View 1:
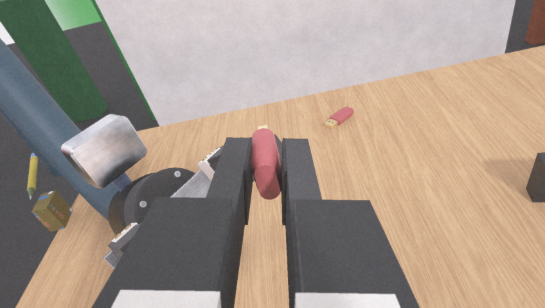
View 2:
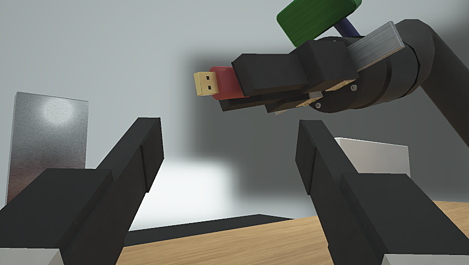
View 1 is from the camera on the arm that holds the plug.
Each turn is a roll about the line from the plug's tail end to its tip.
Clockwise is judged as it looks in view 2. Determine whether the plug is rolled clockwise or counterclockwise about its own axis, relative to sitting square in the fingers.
clockwise
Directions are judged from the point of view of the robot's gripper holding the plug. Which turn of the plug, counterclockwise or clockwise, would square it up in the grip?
clockwise
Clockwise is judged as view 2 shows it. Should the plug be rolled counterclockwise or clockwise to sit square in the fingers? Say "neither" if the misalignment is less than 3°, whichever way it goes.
counterclockwise
